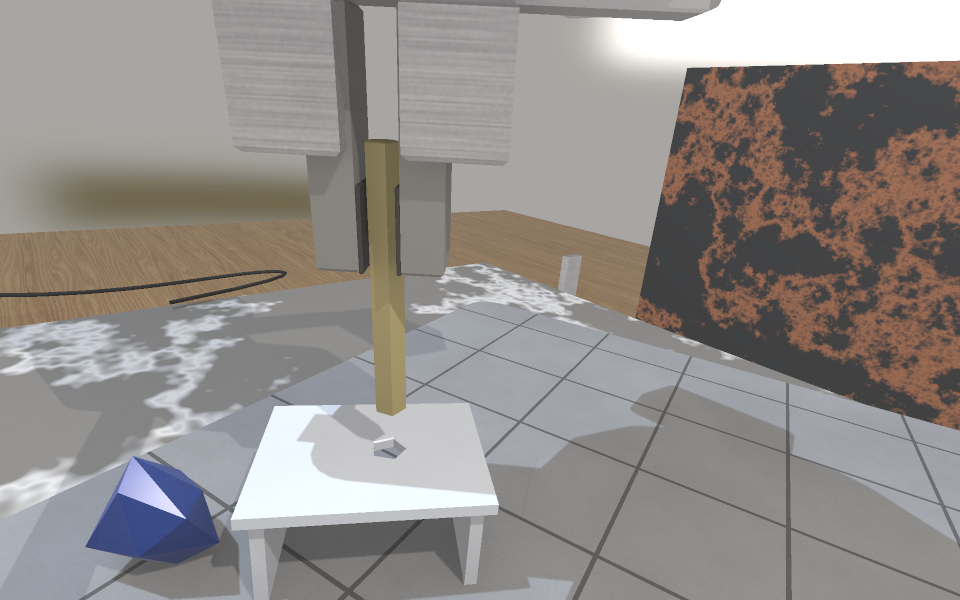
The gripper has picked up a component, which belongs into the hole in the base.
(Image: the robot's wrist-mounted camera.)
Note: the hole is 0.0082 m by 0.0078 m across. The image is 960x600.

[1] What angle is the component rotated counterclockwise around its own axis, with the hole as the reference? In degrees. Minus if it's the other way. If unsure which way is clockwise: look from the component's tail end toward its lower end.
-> -12
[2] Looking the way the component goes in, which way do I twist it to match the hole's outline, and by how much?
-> Counterclockwise, 12°
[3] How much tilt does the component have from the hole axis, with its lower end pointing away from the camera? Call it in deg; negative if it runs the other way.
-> 4
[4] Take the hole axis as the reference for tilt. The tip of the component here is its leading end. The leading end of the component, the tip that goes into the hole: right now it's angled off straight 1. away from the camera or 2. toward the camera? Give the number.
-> 1
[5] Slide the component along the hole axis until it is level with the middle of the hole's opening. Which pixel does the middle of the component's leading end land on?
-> (389, 449)
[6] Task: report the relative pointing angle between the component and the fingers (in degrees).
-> 0°
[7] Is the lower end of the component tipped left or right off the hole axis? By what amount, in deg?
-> Right, 3°
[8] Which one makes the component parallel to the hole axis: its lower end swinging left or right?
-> Left
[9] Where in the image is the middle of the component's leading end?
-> (390, 407)
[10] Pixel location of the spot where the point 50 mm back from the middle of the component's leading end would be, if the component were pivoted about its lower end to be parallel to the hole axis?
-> (398, 195)
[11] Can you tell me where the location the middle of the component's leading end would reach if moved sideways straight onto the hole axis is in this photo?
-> (389, 406)
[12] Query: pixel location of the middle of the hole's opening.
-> (388, 447)
